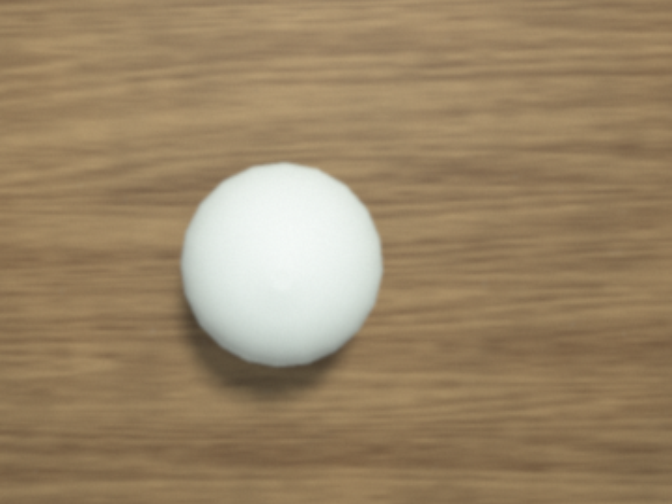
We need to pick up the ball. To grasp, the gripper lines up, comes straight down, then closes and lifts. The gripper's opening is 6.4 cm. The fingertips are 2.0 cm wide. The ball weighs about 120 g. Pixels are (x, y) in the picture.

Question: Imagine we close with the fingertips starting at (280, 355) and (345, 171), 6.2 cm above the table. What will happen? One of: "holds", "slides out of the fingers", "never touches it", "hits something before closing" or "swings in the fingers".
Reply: slides out of the fingers
